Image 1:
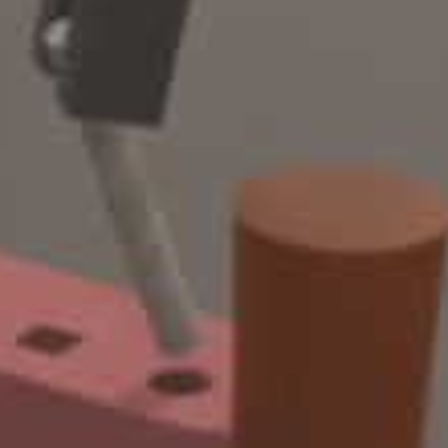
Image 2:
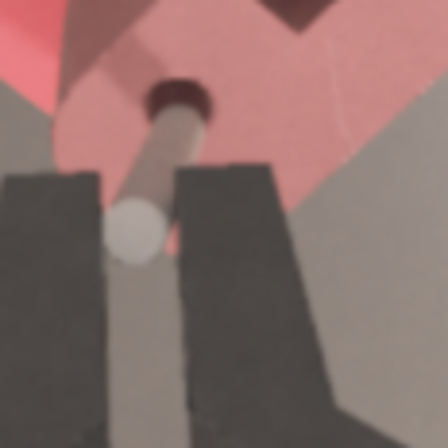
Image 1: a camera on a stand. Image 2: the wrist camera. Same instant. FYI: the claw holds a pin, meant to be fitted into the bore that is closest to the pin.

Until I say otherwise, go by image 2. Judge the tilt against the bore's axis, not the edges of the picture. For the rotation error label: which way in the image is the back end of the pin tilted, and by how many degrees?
Left, 5°

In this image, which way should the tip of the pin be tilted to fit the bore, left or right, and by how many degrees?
Left, 5 degrees

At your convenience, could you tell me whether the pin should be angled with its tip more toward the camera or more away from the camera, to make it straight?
Toward

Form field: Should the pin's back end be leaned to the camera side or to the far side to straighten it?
The back end should be leaned 21° to the far side.

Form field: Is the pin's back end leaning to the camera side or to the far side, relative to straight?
The back end leans 21° to the camera side.
